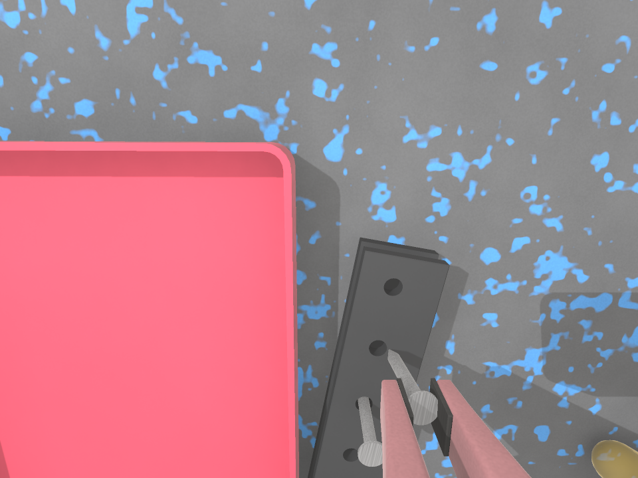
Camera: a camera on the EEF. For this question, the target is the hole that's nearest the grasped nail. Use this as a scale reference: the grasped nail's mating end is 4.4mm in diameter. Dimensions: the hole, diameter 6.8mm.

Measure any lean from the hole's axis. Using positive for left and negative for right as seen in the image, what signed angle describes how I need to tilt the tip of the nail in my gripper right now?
-5°
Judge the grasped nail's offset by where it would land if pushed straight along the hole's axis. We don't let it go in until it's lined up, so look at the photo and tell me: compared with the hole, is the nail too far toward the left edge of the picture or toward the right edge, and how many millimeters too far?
Toward the right edge, 3.9 mm
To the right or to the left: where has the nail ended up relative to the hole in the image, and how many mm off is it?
To the right, 3.9 mm
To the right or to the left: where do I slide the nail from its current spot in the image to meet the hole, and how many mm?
To the left, 3.9 mm
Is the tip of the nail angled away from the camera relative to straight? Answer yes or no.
yes
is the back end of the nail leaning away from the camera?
no
